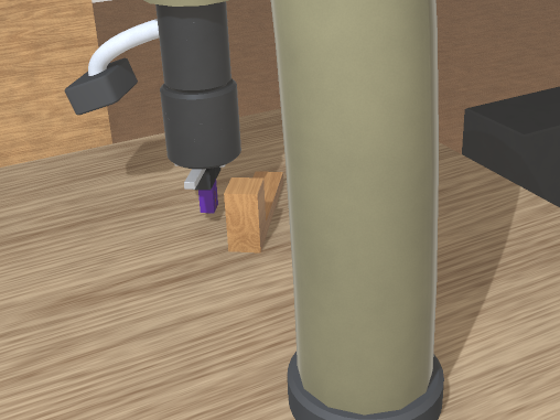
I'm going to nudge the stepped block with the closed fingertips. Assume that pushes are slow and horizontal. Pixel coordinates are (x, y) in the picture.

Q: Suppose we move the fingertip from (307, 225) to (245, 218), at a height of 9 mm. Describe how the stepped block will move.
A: It slides, and turns clockwise by about 10° (seen from above).
